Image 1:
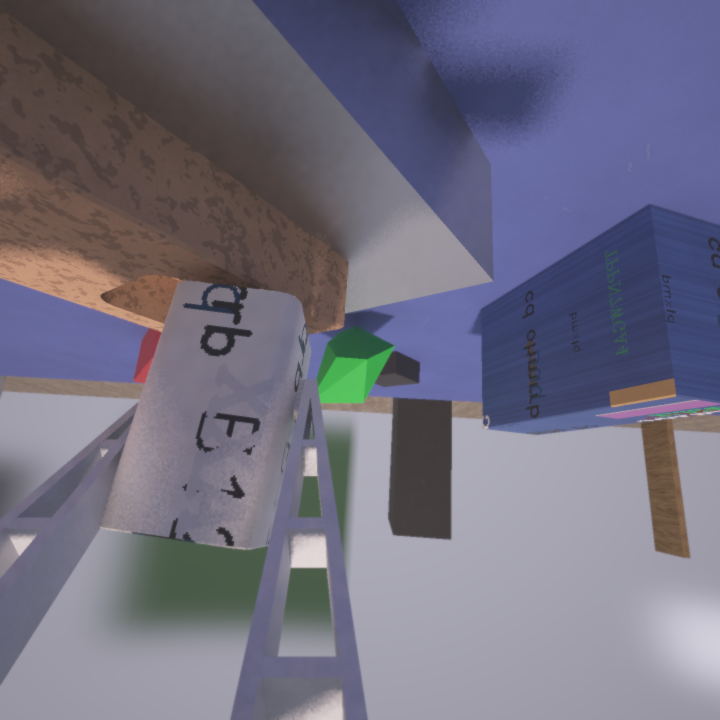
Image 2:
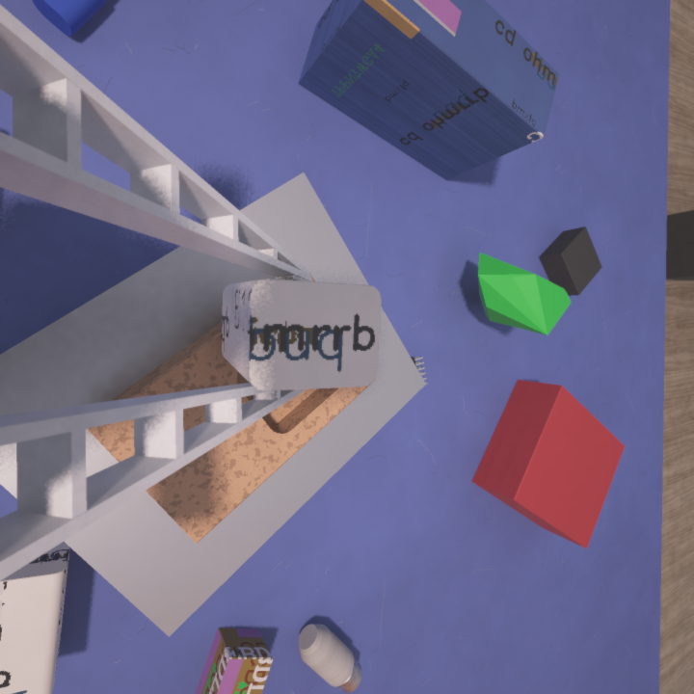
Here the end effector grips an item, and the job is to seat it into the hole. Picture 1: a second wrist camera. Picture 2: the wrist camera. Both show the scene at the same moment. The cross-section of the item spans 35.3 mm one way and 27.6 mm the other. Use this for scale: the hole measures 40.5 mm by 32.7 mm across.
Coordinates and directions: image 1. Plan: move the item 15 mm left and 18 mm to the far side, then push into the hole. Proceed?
No. Swing the item's rear end 6 degrees right and 4 degrees to the far side, pivoting on its leading end. Twist it 36 degrees counterclockwise, as seen from its rear end. Then make that move, and slide it straight in.
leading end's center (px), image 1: (252, 322)
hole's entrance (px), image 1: (193, 313)
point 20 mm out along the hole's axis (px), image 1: (181, 383)
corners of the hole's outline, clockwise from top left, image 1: (91, 298), (158, 269), (286, 327), (217, 342)
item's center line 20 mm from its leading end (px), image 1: (233, 399)
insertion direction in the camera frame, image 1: [0.07, -0.96, 0.27]
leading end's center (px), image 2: (272, 323)
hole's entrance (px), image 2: (296, 375)
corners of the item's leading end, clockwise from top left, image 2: (222, 283), (318, 288), (316, 360), (221, 362)
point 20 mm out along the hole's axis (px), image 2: (317, 381)
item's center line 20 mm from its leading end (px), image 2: (287, 327)
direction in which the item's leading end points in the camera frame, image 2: [-0.39, -0.11, 0.91]
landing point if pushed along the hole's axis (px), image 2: (266, 324)
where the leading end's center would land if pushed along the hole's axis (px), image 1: (255, 300)

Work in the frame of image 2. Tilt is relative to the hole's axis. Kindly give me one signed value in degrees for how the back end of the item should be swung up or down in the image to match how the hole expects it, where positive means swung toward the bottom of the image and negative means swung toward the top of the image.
-5°
